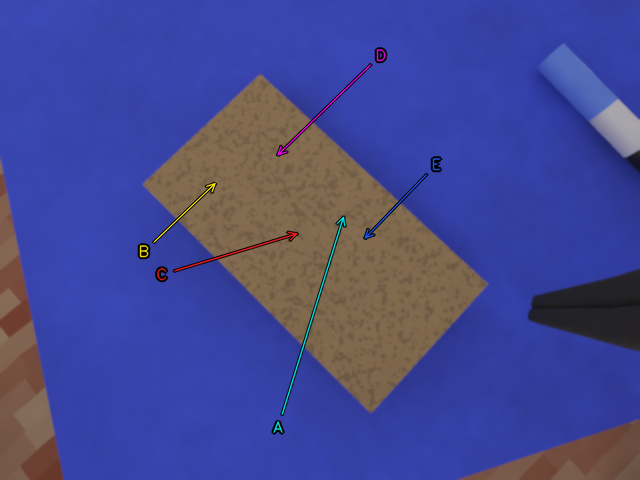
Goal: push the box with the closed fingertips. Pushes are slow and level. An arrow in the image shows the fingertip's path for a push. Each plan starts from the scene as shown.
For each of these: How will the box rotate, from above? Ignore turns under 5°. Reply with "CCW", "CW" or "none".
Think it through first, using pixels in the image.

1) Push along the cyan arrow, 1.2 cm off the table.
Center of mass: (312, 237)
Path: (282, 414) to (343, 217)
Looking along the push, its line passes 1.2 cm right of the center of mass.
Pushing on the right turns it counterclockwise.
Answer: CCW

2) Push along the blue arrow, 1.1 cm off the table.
Center of mass: (312, 237)
Path: (426, 174) to (365, 237)
Looking along the push, its line passes 1.9 cm left of the center of mass.
Pushing on the left turns it clockwise.
Answer: CW
